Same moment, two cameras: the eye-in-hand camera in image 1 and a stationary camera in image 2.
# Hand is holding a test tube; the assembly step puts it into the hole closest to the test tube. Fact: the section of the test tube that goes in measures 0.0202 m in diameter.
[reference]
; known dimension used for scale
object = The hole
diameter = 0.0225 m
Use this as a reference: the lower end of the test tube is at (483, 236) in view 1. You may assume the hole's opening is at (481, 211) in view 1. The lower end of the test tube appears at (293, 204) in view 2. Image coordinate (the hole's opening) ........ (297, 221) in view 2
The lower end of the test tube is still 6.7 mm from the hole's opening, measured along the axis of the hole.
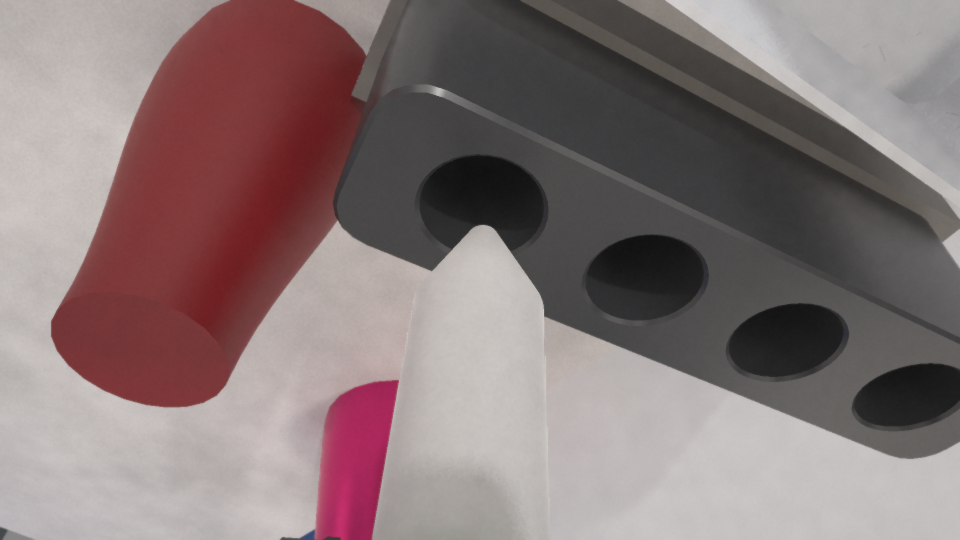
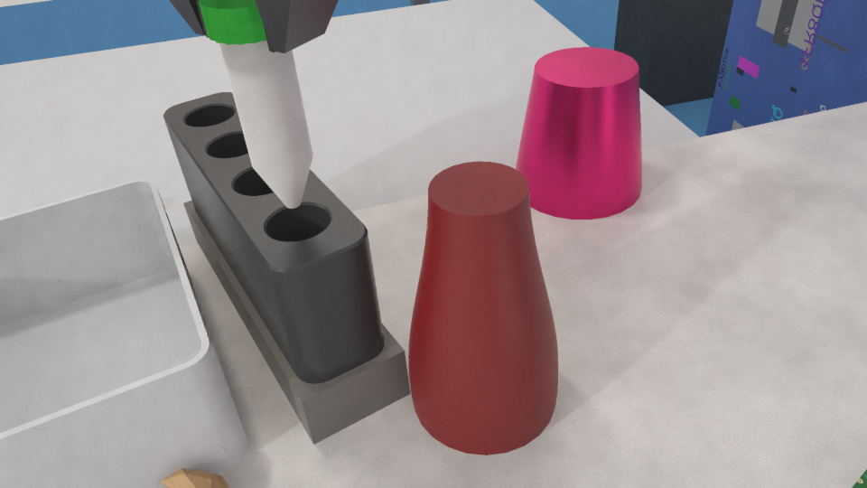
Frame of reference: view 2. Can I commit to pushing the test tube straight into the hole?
Yes. It's lined up and straight, so slide it straight in.
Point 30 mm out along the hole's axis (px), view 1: (471, 334)
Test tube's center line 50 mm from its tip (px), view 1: (464, 500)
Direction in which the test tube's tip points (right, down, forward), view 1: [0.05, -0.67, 0.74]
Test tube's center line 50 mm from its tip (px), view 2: (260, 66)
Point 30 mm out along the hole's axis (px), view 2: (280, 145)
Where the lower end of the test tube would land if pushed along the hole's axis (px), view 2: (297, 220)
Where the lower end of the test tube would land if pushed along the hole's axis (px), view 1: (484, 213)
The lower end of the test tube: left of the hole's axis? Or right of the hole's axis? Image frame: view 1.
Right
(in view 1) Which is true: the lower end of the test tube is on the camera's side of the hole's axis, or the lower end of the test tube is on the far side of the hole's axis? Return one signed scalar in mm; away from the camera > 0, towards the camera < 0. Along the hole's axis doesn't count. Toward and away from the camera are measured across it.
+0.3
